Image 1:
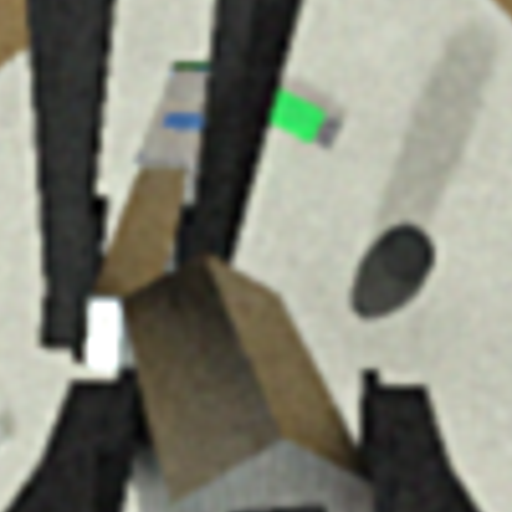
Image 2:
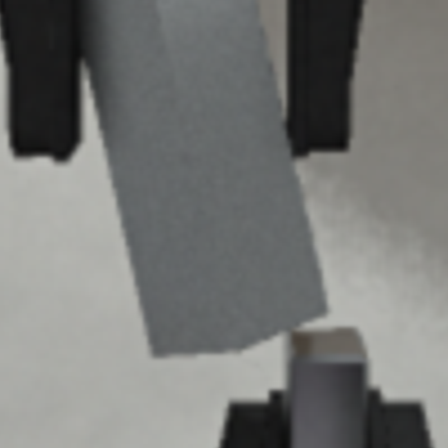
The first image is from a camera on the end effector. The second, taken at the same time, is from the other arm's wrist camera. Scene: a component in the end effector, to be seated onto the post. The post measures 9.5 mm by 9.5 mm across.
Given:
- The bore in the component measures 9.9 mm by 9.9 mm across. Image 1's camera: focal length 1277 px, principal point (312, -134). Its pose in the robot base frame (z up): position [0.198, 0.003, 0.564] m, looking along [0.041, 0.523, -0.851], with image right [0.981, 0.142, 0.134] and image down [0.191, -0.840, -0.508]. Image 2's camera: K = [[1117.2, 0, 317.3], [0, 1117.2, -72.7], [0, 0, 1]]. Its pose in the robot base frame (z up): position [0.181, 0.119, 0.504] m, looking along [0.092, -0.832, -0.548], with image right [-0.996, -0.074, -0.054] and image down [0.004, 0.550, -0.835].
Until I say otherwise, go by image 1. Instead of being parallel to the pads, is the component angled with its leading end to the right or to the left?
Left

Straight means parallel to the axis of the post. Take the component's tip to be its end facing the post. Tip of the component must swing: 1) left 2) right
2

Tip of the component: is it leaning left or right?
Left.

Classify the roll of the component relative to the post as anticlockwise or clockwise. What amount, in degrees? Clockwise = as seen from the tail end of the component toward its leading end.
2° clockwise

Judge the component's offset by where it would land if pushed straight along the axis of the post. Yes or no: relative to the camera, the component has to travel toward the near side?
No

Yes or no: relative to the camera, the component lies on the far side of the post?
No

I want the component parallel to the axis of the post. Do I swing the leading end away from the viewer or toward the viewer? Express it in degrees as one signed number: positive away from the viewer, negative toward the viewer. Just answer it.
3

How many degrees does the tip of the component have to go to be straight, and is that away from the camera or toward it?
3°, away from the camera

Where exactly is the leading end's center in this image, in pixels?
(196, 339)

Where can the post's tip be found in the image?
(122, 335)

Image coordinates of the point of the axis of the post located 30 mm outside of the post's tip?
(90, 446)

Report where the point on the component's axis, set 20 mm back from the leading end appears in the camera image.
(226, 424)

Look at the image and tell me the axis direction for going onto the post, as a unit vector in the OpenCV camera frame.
[-0.04, -0.02, 1.00]

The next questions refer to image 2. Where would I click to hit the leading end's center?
(243, 321)

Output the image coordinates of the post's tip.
(325, 341)

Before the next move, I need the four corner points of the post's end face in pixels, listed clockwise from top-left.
(289, 329), (355, 327), (362, 353), (293, 355)

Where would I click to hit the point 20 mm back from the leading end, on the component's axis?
(204, 155)

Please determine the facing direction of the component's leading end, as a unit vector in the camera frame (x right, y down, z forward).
[0.24, 0.97, -0.06]

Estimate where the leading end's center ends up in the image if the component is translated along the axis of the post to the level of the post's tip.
(243, 346)

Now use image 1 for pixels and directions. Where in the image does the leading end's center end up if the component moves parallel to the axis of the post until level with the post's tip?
(197, 330)

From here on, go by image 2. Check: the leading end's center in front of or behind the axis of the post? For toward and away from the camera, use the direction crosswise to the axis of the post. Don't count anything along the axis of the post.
In front

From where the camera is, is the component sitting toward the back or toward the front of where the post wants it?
front

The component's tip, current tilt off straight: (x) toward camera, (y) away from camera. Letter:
x

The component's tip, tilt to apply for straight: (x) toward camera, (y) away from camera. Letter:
y
